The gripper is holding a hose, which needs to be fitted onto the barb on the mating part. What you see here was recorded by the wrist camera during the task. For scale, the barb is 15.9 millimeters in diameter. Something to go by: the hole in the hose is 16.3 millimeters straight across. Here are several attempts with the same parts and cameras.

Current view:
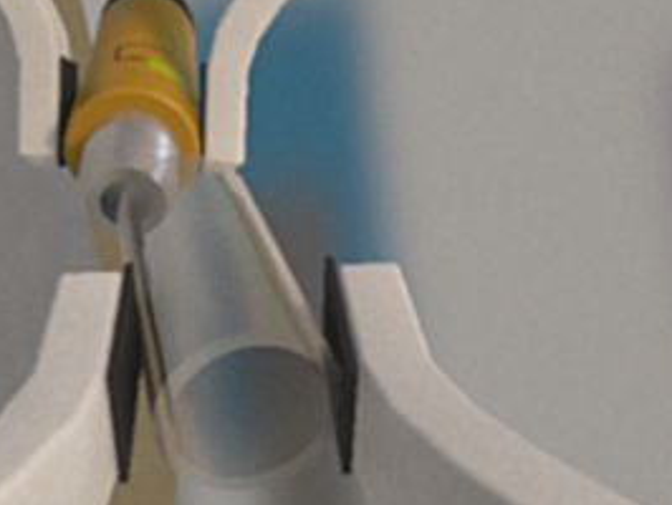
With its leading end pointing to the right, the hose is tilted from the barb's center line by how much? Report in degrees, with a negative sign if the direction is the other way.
-7.8
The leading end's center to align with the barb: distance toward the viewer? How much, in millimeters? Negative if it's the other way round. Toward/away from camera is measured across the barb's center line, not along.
-1.8
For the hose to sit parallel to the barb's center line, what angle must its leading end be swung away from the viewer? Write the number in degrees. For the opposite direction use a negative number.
-3.8
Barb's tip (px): (125,203)
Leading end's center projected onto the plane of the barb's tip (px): (184,196)
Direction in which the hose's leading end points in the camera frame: [-0.22, -0.42, 0.88]
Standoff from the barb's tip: 5.7 mm

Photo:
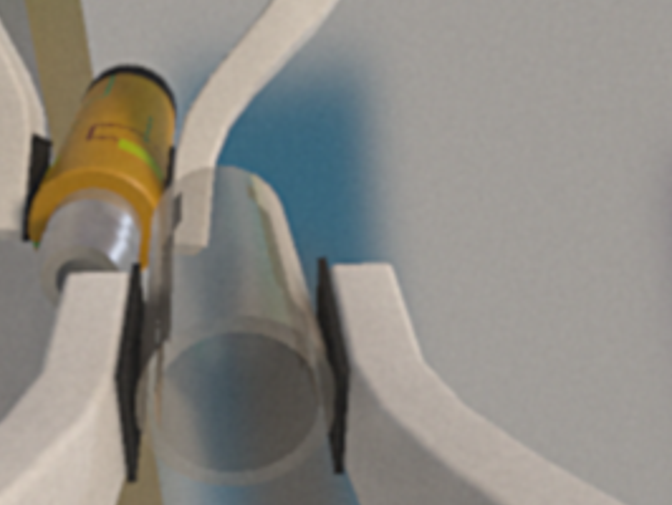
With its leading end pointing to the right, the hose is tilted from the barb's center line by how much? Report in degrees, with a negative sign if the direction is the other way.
-1.0
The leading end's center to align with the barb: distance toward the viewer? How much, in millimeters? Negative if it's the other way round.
-12.6
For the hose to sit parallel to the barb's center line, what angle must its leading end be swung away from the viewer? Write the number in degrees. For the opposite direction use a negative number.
-2.5
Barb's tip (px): (81,281)
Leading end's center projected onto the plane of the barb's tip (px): (218,224)
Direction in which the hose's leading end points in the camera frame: [-0.08, -0.36, 0.93]
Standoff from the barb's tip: 1.3 mm

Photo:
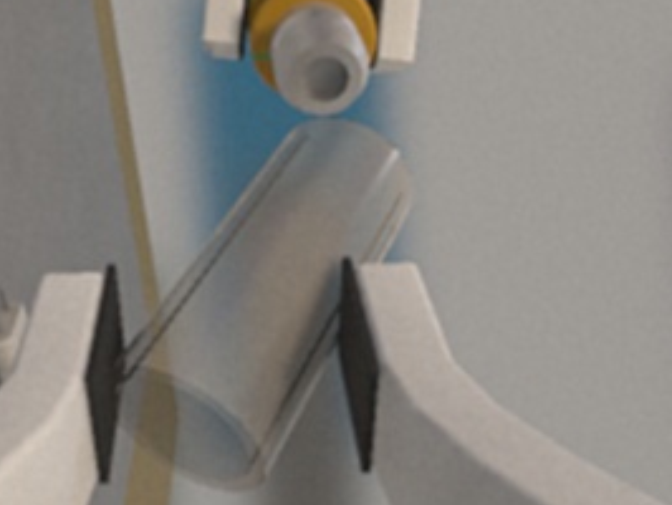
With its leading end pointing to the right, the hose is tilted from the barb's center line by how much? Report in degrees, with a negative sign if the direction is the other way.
32.1
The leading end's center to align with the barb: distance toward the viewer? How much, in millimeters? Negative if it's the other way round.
5.0
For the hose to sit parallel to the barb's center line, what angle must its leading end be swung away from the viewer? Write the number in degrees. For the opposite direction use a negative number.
3.2
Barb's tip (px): (325,79)
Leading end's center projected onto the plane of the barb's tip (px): (326,108)
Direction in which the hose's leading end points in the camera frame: [0.45, -0.61, 0.65]
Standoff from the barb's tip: 24.2 mm

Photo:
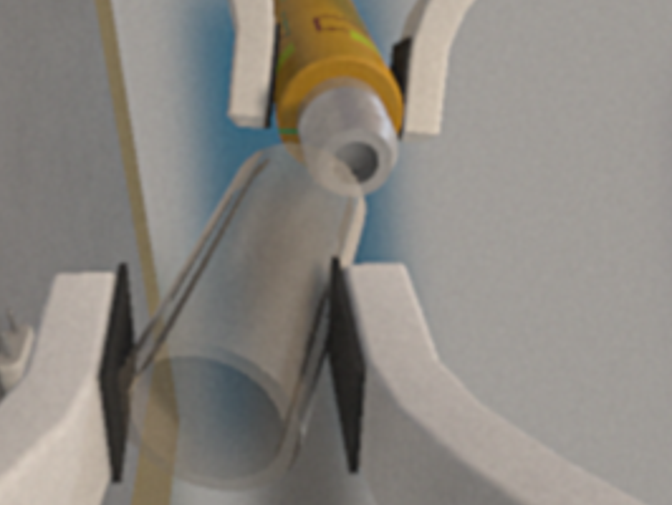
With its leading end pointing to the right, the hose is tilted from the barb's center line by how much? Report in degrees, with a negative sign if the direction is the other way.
16.3
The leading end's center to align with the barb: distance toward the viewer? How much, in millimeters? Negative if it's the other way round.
-3.8
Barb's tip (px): (355,163)
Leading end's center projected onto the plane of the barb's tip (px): (289,159)
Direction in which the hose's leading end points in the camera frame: [0.25, -0.48, 0.84]
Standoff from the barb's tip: 14.7 mm

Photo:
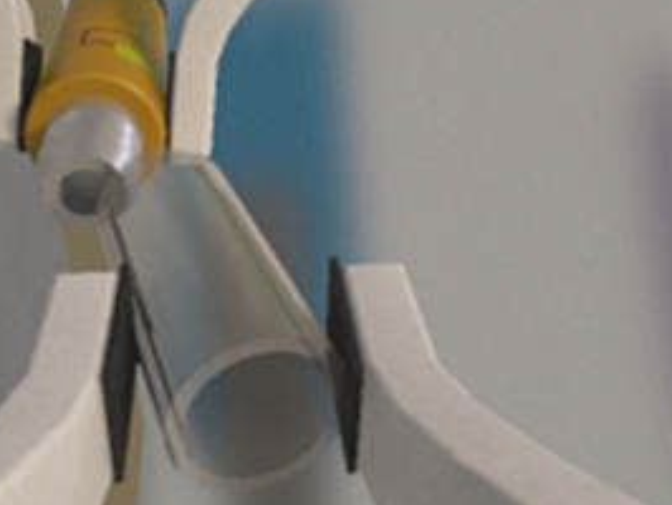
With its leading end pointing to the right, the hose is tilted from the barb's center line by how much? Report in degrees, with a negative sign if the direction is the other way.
-12.2
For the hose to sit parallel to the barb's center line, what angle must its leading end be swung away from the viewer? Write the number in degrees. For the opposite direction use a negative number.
-2.6
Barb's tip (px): (85,192)
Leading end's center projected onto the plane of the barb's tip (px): (164,197)
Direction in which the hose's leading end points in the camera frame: [-0.31, -0.46, 0.84]
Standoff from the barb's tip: 3.5 mm

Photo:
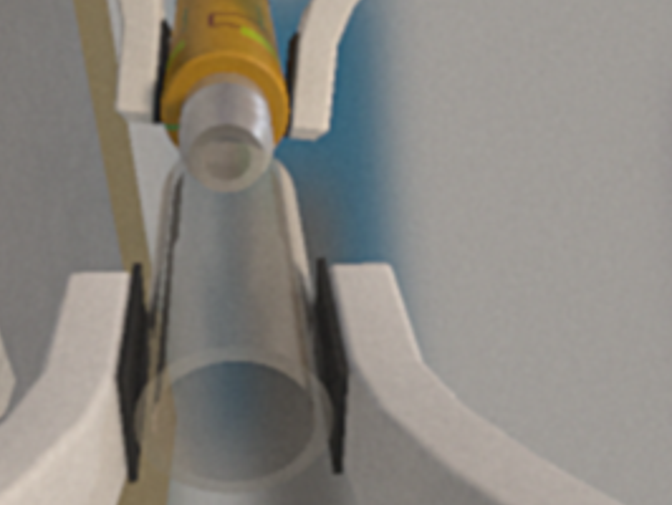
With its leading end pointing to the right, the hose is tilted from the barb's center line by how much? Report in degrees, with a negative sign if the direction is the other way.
0.0
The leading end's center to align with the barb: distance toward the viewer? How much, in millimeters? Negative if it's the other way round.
0.0
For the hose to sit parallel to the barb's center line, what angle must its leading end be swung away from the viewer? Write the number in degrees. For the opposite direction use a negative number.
0.0
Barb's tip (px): (226,159)
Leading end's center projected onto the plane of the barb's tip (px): (226,159)
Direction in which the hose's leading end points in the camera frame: [-0.04, -0.49, 0.87]
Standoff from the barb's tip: 14.2 mm

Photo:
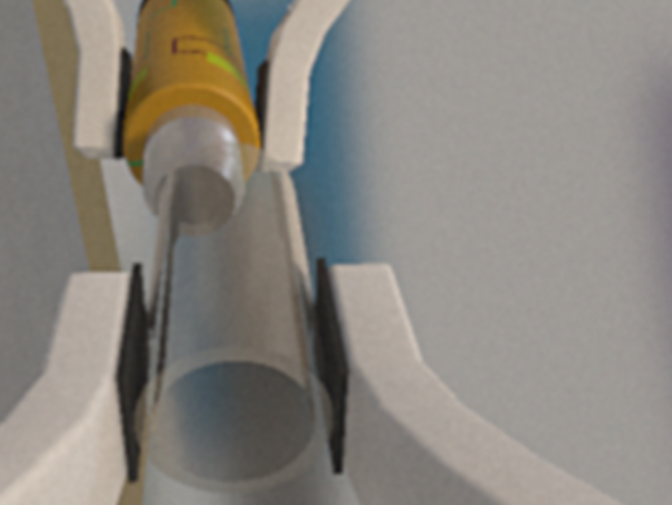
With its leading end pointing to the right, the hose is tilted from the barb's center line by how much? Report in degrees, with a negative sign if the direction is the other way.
2.5
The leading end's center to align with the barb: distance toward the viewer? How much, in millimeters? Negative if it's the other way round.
-1.0
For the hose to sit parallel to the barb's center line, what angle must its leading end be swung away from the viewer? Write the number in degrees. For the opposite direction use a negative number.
-0.1
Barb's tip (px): (194,201)
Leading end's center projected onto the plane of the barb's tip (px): (226,193)
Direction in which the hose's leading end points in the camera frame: [-0.04, -0.49, 0.87]
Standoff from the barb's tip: 2.5 mm

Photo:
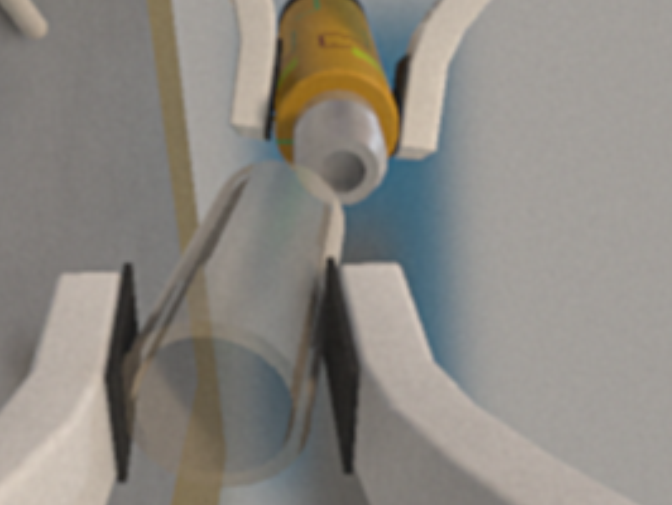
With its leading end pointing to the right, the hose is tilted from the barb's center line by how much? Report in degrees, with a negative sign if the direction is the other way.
7.1
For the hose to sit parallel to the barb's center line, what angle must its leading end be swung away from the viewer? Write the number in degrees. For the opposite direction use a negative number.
-4.7
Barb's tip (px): (342,172)
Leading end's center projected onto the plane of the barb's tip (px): (278,173)
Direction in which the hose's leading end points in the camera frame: [0.16, -0.38, 0.91]
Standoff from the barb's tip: 17.4 mm
